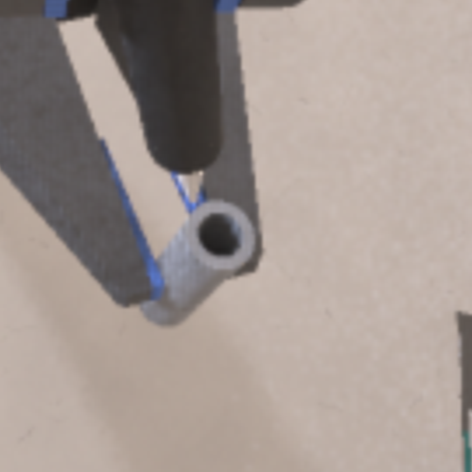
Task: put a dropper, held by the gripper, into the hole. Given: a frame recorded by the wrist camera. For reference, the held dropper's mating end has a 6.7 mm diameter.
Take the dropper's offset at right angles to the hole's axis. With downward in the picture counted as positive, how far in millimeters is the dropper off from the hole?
-4 mm
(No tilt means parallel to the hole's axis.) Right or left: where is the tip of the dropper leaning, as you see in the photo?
right
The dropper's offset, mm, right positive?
-6 mm
